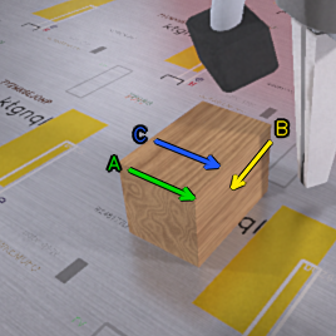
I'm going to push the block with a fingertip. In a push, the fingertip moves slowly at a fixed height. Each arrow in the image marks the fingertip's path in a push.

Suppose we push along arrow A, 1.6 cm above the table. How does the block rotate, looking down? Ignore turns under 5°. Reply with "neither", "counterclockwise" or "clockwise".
counterclockwise
